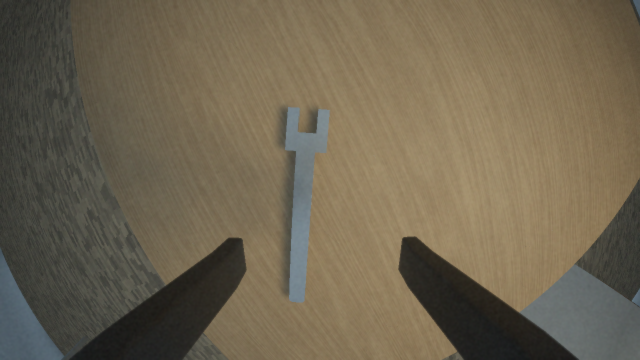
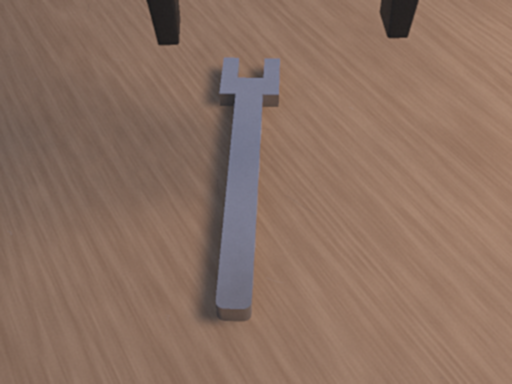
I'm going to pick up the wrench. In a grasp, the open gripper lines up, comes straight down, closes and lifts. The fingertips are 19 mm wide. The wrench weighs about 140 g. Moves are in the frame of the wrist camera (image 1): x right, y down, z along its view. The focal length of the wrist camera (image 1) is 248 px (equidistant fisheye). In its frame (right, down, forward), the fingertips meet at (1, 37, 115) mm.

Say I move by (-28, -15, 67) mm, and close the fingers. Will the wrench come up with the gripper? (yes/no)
yes

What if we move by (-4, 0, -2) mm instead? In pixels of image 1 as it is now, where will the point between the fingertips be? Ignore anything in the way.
(313, 259)

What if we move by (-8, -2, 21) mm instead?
(308, 243)

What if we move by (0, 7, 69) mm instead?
(321, 238)

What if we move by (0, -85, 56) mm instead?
(321, 112)

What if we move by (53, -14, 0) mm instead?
(427, 225)

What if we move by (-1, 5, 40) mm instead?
(321, 246)

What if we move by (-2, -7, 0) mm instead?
(317, 244)

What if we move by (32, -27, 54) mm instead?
(368, 194)
